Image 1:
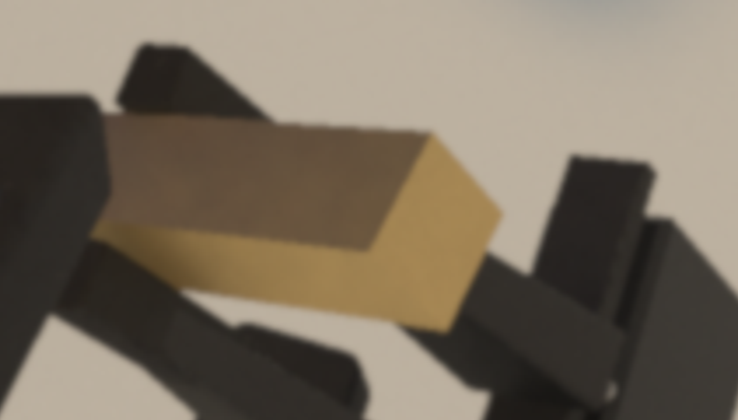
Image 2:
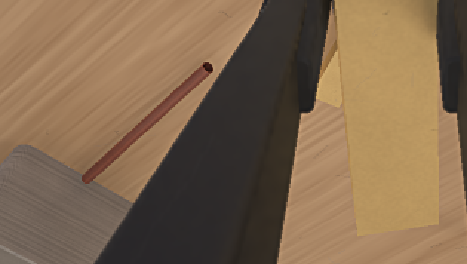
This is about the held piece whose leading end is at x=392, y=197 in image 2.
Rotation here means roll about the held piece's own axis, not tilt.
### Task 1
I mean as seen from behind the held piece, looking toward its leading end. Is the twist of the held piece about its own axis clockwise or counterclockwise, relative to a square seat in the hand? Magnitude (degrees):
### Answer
counterclockwise, 8.5°

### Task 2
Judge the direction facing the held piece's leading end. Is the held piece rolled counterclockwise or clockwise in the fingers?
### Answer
clockwise
